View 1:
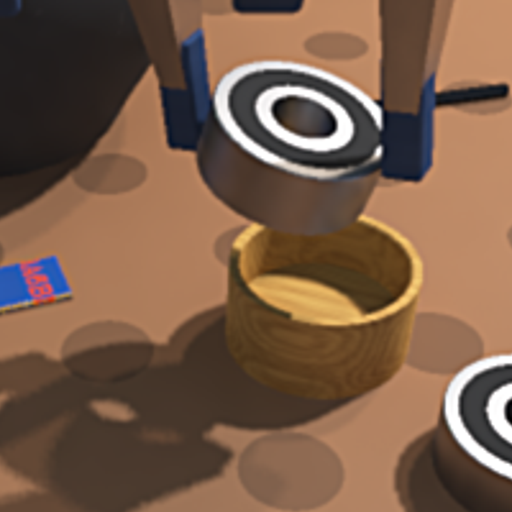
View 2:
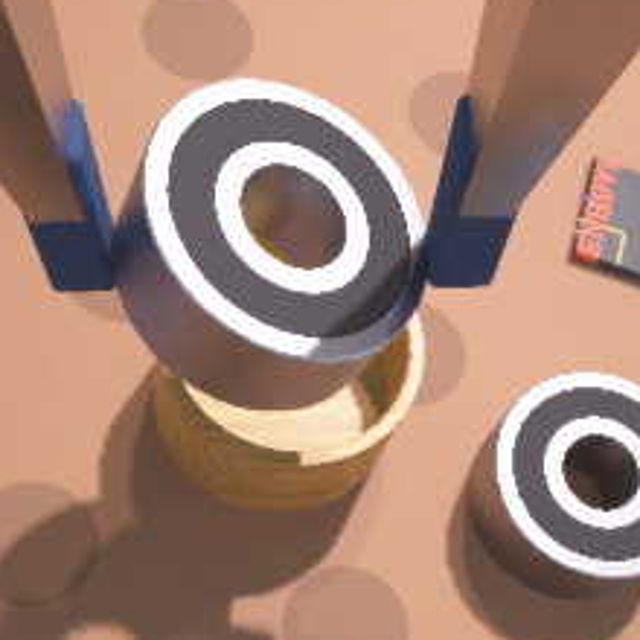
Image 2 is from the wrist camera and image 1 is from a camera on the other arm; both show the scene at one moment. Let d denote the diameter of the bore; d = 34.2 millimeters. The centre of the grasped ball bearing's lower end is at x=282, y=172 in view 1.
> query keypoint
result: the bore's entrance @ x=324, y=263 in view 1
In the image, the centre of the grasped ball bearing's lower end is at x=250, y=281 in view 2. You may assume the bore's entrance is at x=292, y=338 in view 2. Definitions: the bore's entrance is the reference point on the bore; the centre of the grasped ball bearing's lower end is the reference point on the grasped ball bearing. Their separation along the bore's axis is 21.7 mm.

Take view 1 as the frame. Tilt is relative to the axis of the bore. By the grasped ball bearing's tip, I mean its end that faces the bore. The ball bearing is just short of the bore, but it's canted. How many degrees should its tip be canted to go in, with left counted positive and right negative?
-14.0°
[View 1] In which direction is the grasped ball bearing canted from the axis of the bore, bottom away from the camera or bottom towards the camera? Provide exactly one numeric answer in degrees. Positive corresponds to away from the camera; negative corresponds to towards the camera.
5.0
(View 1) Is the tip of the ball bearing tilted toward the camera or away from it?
away
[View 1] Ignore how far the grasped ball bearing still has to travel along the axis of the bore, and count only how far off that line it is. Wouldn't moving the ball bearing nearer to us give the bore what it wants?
No
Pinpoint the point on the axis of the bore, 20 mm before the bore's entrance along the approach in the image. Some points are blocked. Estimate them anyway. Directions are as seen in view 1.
x=335, y=177
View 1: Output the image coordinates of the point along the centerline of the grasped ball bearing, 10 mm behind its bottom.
x=299, y=129
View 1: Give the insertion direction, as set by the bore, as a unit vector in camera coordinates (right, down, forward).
[0.03, 0.74, 0.67]
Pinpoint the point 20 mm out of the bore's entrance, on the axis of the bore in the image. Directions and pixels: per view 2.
x=317, y=254
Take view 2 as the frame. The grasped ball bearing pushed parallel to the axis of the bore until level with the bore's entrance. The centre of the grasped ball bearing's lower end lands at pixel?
x=233, y=369
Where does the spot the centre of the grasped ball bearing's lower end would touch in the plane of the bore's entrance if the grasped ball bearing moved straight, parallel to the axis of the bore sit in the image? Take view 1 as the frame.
x=274, y=265
